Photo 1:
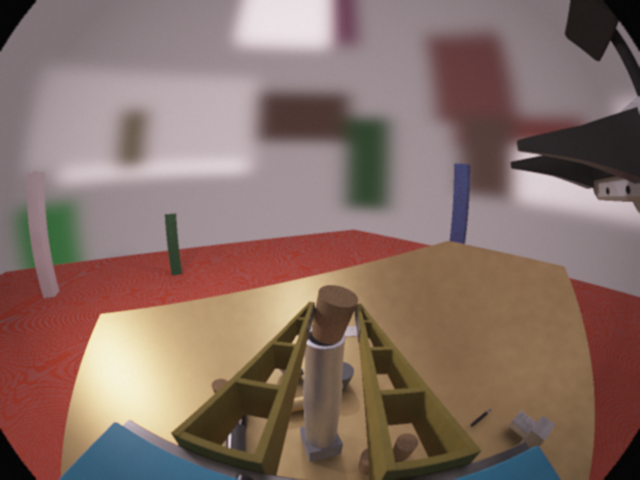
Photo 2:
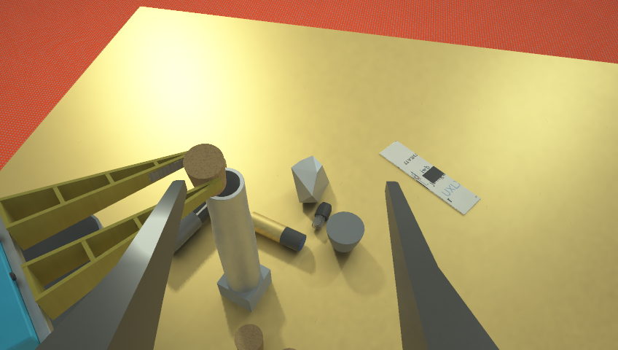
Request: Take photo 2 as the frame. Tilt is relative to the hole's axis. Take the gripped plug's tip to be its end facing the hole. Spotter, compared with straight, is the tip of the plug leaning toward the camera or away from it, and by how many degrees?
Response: Away from the camera, 13°
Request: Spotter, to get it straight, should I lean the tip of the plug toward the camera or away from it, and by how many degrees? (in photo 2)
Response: Toward the camera, 13°
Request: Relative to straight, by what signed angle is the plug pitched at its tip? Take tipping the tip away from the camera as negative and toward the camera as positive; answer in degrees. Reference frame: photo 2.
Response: -13°
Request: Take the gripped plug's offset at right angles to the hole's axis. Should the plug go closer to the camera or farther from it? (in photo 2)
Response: Farther
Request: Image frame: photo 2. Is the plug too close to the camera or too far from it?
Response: Too close
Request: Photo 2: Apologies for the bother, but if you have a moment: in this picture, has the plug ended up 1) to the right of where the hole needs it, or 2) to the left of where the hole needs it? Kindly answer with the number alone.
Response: 2
